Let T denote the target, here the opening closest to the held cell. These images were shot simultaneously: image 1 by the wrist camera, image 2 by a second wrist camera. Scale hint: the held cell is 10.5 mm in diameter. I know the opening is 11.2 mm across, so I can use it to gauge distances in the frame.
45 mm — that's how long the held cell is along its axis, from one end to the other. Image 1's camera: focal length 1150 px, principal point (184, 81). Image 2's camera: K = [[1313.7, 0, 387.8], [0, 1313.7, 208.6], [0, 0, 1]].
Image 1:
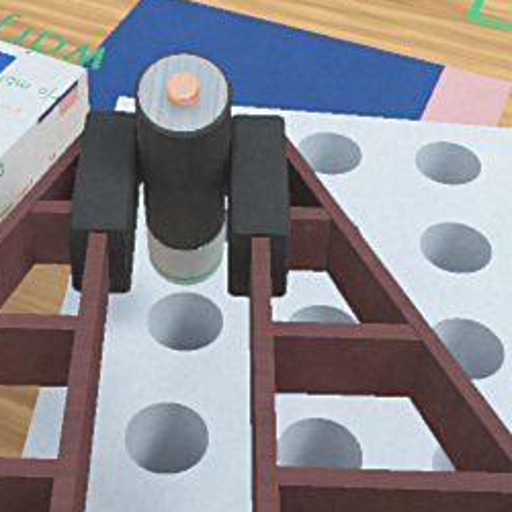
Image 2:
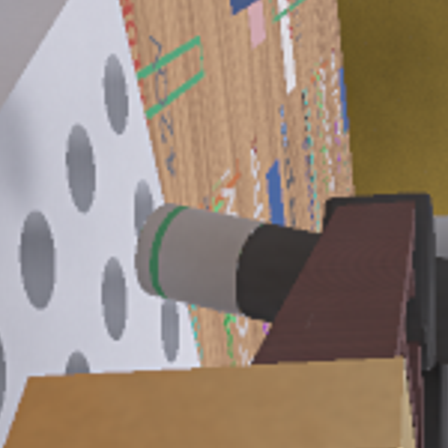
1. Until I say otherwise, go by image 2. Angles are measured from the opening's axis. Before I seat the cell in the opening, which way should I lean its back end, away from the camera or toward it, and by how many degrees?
Away from the camera, by 17.7 degrees.
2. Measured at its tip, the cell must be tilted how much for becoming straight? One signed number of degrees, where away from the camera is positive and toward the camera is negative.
-17.7°
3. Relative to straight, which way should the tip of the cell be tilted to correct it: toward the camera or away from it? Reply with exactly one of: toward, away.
toward
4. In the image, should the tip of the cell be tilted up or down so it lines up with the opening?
down
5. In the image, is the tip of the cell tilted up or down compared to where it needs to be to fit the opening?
up
